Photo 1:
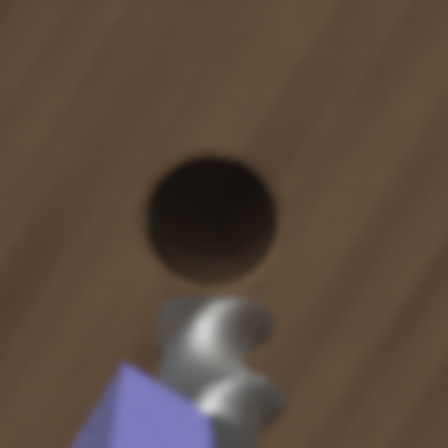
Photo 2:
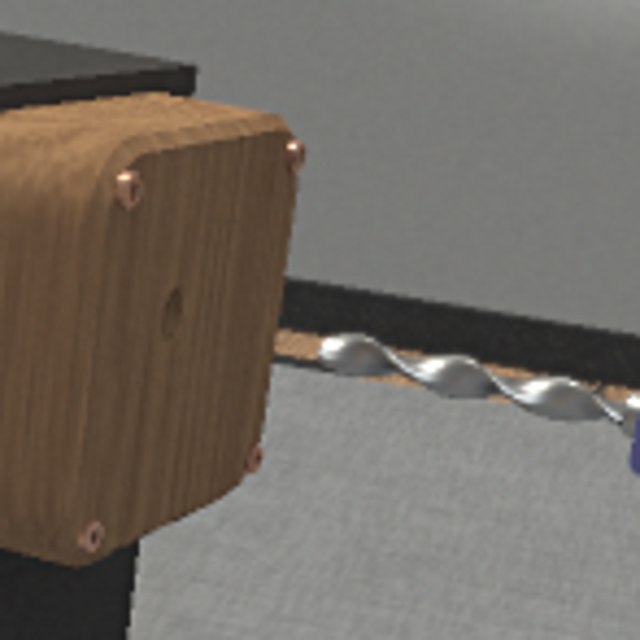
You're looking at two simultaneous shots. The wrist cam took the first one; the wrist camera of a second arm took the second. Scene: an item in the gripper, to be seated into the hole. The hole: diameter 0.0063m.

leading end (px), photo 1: [214, 323]
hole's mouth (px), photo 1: [211, 222]
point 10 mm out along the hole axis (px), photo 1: [213, 268]
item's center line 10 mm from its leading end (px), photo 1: [217, 383]
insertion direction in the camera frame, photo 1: [0.00, -0.19, 0.98]
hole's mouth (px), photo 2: [174, 315]
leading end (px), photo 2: [325, 348]
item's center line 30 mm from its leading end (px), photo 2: [564, 400]
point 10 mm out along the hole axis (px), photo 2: [247, 331]
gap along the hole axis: 21 mm
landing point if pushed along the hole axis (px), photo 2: [174, 315]
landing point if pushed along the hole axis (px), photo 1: [210, 222]
